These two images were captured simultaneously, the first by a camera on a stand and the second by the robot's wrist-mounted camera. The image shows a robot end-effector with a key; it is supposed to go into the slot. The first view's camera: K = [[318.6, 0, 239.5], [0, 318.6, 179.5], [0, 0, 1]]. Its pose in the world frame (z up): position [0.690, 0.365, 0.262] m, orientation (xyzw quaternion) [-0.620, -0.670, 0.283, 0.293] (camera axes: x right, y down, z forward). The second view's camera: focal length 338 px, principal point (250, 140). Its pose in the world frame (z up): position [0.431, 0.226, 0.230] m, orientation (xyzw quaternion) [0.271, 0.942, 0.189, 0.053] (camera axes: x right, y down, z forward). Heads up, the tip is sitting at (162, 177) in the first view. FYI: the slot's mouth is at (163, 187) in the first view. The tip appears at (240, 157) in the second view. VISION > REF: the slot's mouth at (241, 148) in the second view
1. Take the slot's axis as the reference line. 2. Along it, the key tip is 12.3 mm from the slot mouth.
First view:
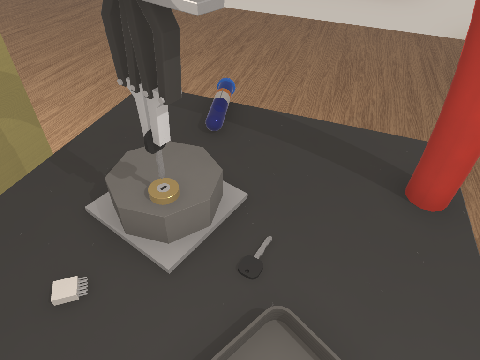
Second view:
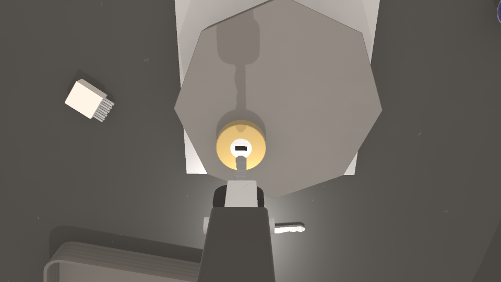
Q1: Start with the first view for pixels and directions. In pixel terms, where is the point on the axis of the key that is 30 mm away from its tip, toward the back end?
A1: (157, 151)
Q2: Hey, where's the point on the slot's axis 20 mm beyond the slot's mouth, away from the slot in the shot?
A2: (160, 171)
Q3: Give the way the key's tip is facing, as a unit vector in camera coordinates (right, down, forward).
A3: [-0.04, 0.74, 0.67]
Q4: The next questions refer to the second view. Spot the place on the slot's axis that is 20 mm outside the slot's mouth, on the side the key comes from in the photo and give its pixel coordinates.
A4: (240, 164)
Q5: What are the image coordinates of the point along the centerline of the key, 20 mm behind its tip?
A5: (239, 175)
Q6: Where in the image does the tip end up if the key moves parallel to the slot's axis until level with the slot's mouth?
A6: (241, 148)
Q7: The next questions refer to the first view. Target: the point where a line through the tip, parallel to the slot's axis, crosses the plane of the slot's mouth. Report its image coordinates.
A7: (163, 187)
